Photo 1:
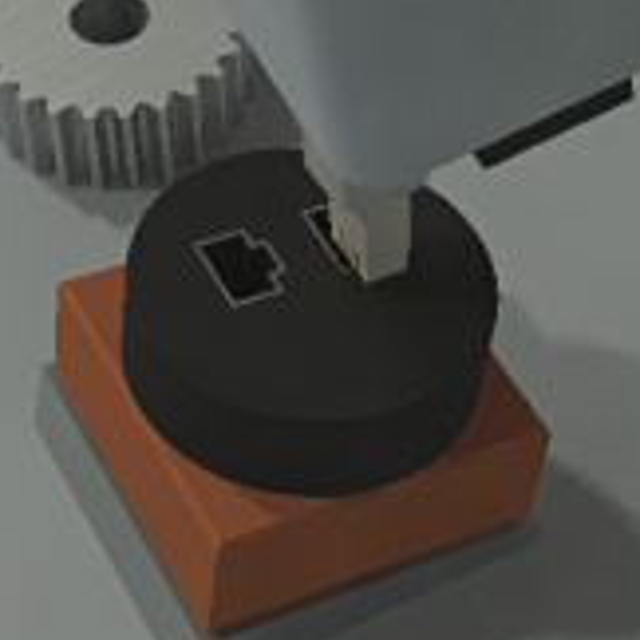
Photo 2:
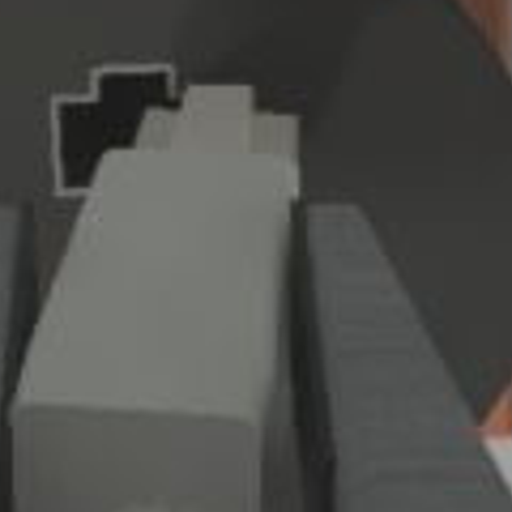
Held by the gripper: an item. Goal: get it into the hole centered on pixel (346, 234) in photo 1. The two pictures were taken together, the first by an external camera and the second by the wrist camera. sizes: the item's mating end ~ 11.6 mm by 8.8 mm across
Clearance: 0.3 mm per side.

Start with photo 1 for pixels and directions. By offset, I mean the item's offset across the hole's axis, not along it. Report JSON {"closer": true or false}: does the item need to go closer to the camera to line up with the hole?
{"closer": false}
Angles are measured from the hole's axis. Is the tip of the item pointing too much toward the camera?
Yes
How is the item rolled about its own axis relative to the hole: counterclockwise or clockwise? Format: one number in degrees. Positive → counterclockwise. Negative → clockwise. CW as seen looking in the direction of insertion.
-2
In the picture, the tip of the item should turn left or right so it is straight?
left
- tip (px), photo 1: (369, 253)
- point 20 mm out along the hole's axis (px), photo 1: (361, 137)
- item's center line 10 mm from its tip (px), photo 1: (367, 201)
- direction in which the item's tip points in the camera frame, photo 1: [0.02, 0.71, 0.70]
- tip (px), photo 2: (221, 150)
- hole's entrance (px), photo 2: (135, 142)
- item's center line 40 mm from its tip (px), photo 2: (150, 462)
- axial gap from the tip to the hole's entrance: 2.6 mm
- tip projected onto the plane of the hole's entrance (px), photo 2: (220, 139)
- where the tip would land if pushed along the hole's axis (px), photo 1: (367, 265)
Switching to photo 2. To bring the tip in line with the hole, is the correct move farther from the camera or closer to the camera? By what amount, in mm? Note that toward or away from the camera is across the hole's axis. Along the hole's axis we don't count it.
0.0 mm
